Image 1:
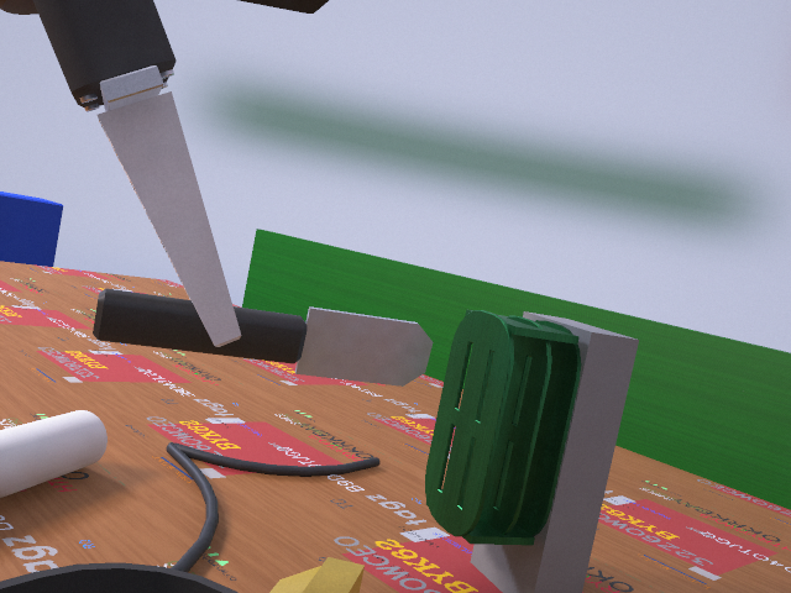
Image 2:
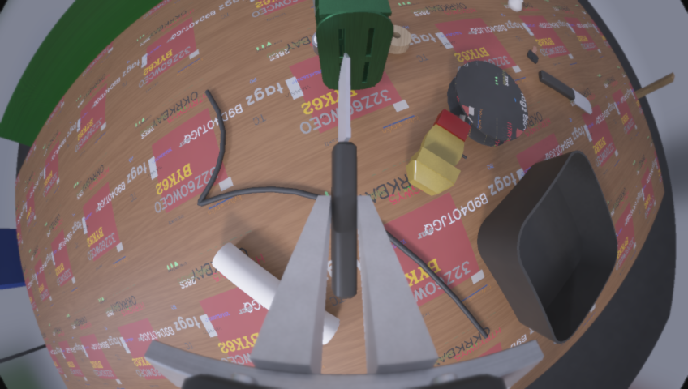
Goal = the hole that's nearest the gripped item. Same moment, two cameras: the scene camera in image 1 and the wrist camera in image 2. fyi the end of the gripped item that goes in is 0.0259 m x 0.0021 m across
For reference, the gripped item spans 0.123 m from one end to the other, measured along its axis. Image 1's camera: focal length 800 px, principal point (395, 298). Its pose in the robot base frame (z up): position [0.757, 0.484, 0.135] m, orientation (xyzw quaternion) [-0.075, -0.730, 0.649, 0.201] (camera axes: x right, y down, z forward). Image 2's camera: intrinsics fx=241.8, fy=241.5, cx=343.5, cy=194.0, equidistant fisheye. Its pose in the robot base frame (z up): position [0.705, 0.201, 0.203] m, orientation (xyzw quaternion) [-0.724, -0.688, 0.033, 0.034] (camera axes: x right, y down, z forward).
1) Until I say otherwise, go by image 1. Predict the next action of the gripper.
Tilt the gripped item's tail end 5° nearer to the camera, pivoting on its tip. Roll it 9° anticlockwise, as seen from its tail end. Shift the gripped item 5.5 mm toward the bottom of the picture and 0.7 mm further from the camera. Then slide it straight in.

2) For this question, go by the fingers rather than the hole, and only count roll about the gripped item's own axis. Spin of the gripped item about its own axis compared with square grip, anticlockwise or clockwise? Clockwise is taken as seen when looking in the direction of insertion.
Clockwise
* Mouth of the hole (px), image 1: (463, 375)
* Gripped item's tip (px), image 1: (428, 357)
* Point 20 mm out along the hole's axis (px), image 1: (419, 370)
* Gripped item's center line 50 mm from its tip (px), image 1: (304, 340)
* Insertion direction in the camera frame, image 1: [0.90, 0.15, 0.42]
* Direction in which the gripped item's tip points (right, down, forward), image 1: [0.93, 0.15, 0.34]
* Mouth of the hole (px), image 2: (342, 44)
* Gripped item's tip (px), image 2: (343, 59)
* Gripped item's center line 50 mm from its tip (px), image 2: (343, 143)
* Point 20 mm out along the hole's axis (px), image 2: (344, 69)
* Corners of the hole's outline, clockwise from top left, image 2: (338, 29), (344, 29), (344, 57), (339, 57)
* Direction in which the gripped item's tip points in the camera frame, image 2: [0.00, -1.00, 0.08]
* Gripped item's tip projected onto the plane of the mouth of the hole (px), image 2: (341, 38)
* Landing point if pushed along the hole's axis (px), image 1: (466, 362)
